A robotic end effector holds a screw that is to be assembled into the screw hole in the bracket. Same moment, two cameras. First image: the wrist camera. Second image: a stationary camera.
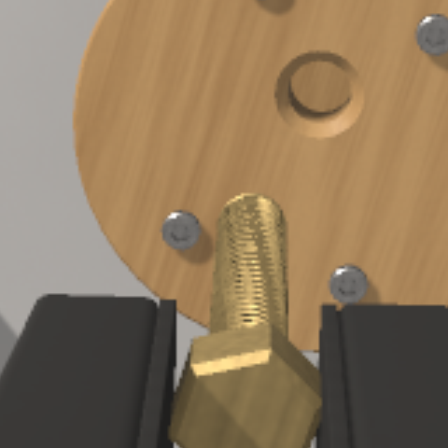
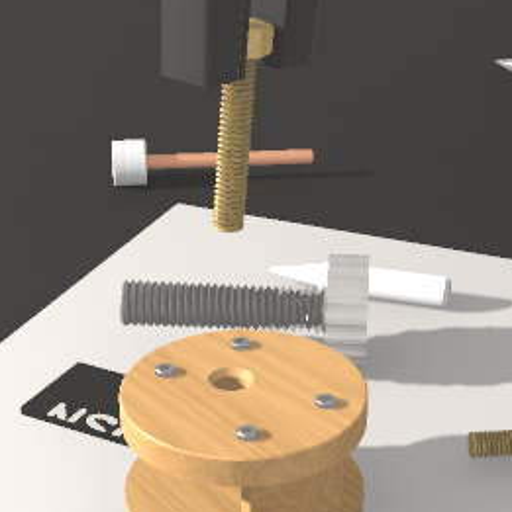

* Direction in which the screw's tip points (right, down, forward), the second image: [-0.08, 0.90, 0.43]
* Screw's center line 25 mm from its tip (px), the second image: [237, 96]
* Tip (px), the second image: [227, 226]
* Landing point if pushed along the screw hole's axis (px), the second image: [230, 391]
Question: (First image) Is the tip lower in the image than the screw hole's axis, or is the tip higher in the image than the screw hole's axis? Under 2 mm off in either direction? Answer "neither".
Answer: Lower
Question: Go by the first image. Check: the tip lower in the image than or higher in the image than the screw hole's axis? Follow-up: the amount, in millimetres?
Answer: Lower, 2.9 mm
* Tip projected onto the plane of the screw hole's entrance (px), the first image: [279, 121]
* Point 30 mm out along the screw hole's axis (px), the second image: [229, 244]
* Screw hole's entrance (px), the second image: [231, 378]
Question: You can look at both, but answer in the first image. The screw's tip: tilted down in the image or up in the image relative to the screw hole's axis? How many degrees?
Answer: Up, 3 degrees
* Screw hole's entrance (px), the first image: [319, 94]
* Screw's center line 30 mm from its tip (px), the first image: [247, 371]
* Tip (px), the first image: [252, 223]
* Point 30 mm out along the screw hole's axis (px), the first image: [303, 173]
